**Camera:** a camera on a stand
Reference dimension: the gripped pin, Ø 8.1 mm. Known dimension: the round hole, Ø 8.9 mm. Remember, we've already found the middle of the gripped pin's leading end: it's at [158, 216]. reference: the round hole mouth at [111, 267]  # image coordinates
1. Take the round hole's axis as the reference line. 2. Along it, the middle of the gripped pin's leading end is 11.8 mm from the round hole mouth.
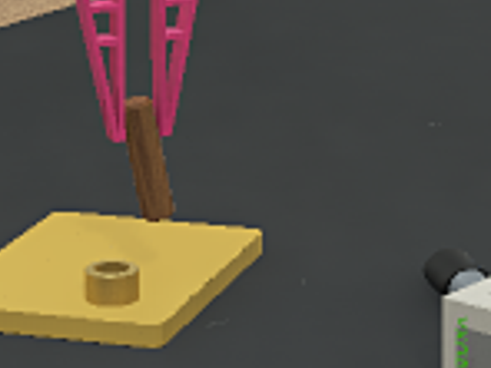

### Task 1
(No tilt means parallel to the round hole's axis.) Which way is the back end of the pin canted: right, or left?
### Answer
It's canted left.
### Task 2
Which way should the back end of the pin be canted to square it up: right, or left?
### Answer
It should be canted right.
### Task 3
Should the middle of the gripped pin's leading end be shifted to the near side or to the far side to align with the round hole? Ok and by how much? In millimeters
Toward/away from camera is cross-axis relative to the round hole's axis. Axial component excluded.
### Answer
Can't tell exactly from this view: probably between 8 mm to the near side and 3 mm to the far side. A closer look or another angle would help.
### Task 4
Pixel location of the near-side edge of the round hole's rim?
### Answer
[111, 273]
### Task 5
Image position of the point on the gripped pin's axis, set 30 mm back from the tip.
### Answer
[135, 102]
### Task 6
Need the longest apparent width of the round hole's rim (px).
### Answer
37 px
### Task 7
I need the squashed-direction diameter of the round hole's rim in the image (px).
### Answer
11 px
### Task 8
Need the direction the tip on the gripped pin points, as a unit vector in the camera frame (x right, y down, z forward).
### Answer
[0.16, 0.93, 0.33]
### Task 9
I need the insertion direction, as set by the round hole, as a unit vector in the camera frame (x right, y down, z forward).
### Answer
[-0.01, 0.97, 0.25]
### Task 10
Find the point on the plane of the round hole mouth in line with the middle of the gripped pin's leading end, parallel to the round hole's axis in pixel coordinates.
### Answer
[159, 262]
